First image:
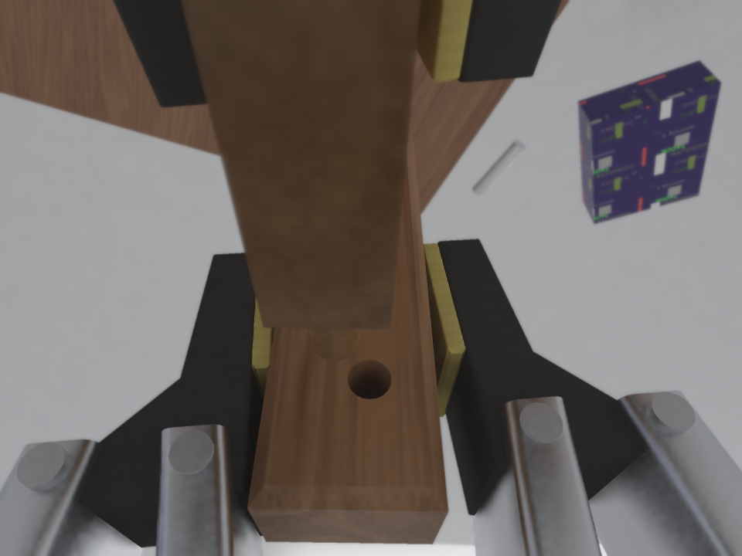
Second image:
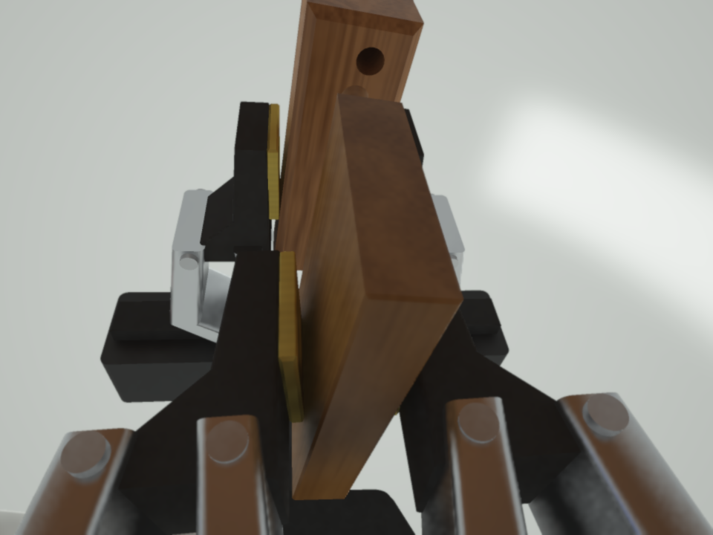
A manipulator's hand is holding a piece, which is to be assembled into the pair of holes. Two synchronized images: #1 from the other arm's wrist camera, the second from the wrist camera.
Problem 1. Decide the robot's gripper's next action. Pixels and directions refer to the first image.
Move the piece 3.6 mm right and 1.8 mm away from the camera. Then push it straight in.

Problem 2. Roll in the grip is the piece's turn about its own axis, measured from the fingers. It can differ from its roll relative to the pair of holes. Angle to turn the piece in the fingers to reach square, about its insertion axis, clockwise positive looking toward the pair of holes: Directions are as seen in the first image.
-11°

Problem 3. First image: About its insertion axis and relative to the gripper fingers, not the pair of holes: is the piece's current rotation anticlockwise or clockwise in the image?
clockwise
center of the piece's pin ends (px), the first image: [343, 195]
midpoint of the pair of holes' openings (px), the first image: [369, 242]
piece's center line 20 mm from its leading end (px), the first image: [339, 40]
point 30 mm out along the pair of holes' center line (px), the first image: [376, 37]
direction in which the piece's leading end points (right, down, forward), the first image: [-0.01, 0.65, 0.76]
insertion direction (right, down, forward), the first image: [-0.01, 0.65, 0.76]
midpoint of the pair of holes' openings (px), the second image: [346, 164]
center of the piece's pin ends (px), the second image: [330, 200]
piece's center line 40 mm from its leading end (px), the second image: [347, 378]
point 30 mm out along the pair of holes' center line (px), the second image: [360, 267]
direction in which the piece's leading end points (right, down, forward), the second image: [-0.08, -0.74, 0.67]
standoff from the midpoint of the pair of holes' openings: 10.5 mm
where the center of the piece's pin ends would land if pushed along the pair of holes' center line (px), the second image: [328, 169]
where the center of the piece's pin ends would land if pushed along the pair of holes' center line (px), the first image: [345, 251]

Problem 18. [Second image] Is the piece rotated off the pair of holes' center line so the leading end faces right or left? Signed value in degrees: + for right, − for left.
0
